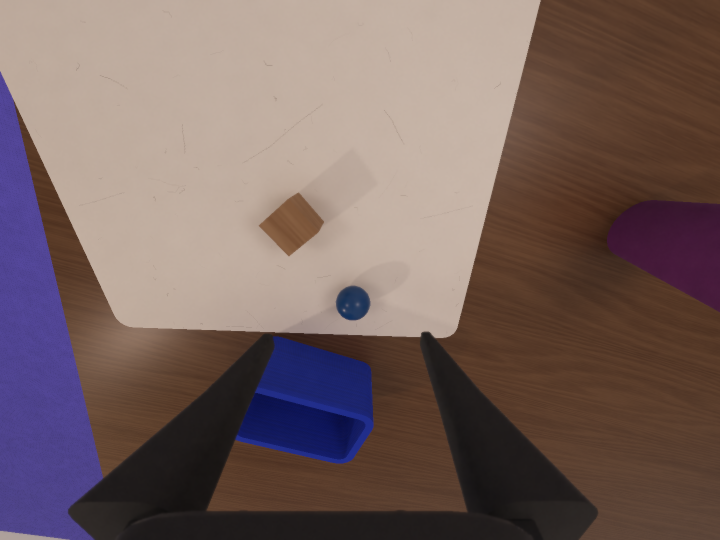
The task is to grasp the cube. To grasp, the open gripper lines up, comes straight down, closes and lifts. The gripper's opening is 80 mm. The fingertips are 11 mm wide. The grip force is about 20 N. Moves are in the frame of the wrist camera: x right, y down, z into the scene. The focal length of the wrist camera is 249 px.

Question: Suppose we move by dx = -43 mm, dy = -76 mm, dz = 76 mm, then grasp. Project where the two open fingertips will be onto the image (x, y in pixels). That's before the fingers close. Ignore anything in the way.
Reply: [253, 226] and [347, 224]

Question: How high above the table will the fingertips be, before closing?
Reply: 12 mm

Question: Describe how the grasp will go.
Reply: It's held firmly, and lifts cleanly.
